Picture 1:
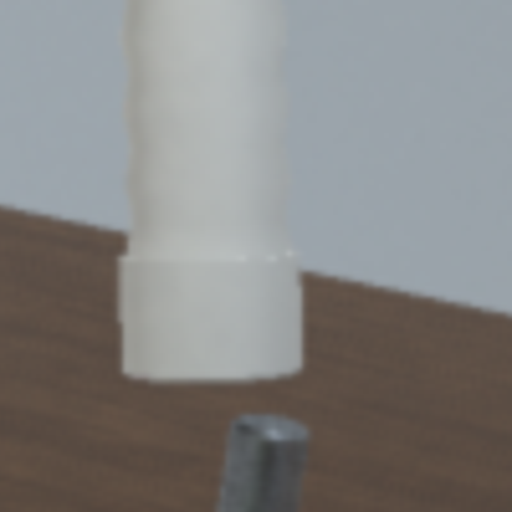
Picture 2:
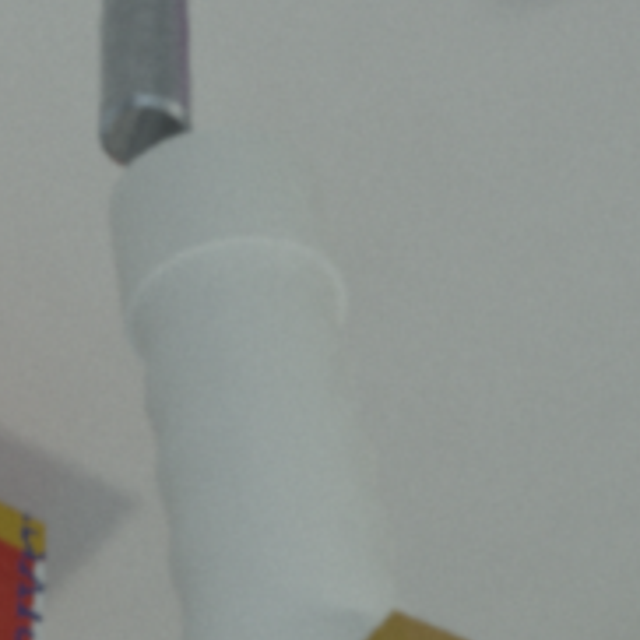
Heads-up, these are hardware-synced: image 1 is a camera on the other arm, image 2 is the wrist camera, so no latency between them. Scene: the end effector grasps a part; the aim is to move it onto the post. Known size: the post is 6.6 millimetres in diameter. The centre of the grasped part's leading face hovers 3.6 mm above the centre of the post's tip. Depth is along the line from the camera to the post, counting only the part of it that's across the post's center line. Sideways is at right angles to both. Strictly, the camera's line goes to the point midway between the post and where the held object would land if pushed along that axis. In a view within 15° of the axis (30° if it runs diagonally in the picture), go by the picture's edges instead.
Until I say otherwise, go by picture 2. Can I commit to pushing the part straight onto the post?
Not yet. Swing the part's tail end 6° left and 9° toward the camera, pivoting on its leading end. Move the part 4.7 mm left and 2.9 mm toward the camera. Then guide it straight on.
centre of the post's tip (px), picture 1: [271, 423]
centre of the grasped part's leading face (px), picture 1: [212, 372]
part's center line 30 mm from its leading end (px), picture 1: [203, 30]
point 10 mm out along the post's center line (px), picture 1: [287, 312]
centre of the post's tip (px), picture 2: [145, 138]
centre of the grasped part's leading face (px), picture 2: [214, 201]
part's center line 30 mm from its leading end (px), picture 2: [281, 556]
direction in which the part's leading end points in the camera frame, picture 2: [-0.12, -0.66, 0.74]
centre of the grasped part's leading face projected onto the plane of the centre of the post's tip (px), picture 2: [213, 170]
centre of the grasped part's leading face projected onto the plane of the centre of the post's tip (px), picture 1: [206, 411]
